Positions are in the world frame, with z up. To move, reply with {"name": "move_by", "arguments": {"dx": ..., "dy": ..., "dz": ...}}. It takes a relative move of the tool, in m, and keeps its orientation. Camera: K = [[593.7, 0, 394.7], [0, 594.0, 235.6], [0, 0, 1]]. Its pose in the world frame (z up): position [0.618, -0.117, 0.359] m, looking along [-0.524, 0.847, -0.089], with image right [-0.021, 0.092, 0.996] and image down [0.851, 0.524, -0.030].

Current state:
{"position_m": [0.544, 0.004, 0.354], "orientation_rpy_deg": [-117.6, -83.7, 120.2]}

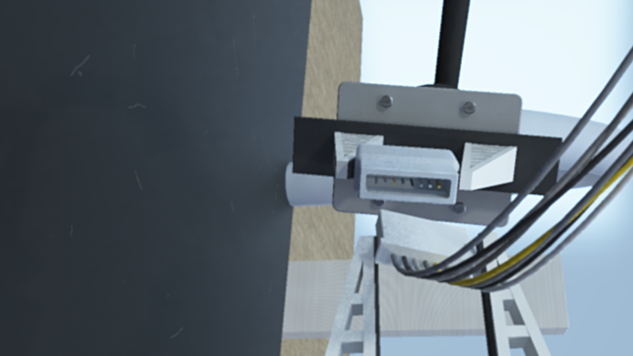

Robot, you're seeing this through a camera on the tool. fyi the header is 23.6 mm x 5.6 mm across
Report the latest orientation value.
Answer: [-117.6, -83.7, 120.2]
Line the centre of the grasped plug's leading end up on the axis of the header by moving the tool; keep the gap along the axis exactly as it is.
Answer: {"name": "move_by", "arguments": {"dx": -0.003, "dy": -0.005, "dz": -0.002}}
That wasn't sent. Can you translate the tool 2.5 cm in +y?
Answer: {"name": "move_by", "arguments": {"dx": 0.000, "dy": 0.025, "dz": 0.000}}
